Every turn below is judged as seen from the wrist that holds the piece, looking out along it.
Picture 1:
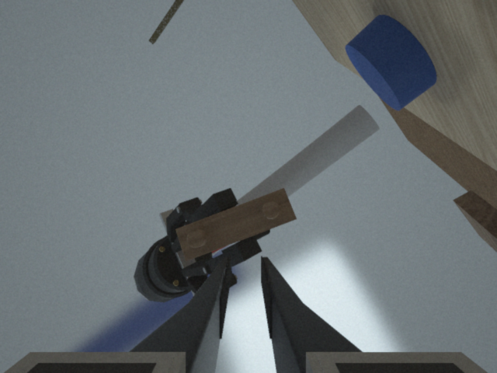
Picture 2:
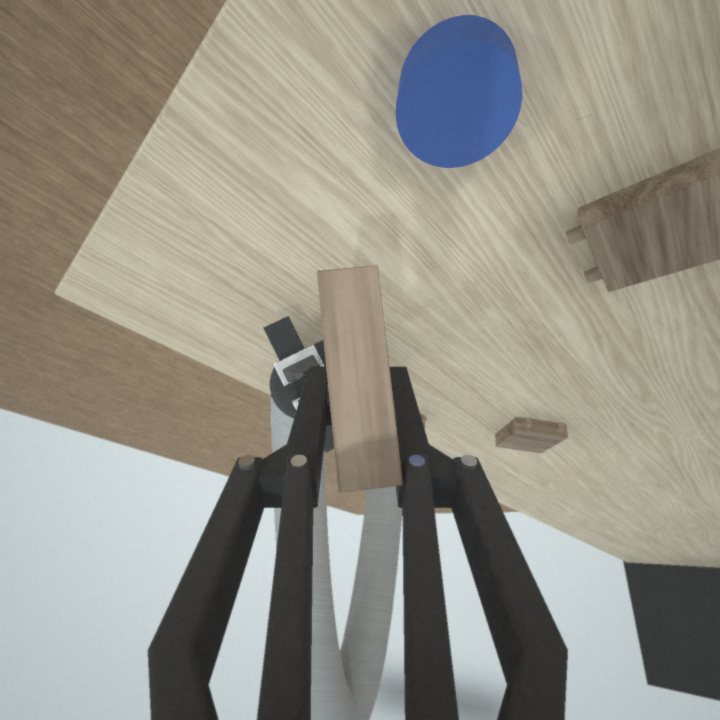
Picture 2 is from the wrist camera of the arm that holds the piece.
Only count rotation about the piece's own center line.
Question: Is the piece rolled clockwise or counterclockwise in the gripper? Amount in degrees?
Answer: Counterclockwise, 6°

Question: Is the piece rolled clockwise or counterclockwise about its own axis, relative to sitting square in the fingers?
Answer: Counterclockwise
